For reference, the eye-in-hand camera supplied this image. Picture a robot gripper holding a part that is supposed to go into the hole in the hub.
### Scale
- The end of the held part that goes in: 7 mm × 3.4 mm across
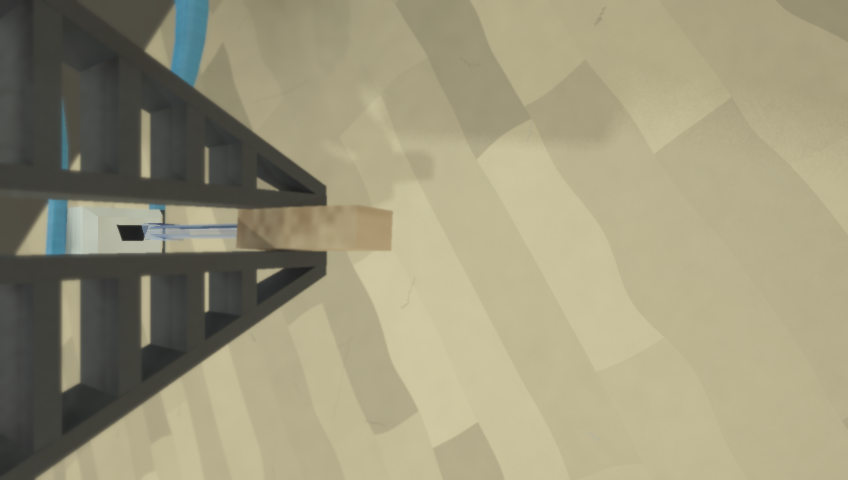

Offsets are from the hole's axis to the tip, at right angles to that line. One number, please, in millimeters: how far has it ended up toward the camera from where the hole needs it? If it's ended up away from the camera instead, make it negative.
+1.3 mm
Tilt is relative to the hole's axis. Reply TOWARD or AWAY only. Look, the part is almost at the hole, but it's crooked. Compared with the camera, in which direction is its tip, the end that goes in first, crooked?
TOWARD
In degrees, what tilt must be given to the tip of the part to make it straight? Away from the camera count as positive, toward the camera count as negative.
+1.6°
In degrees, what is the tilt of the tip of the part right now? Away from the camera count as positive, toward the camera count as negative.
-1.6°
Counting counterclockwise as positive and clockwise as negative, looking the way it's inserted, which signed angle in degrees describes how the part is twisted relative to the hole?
-3.7°
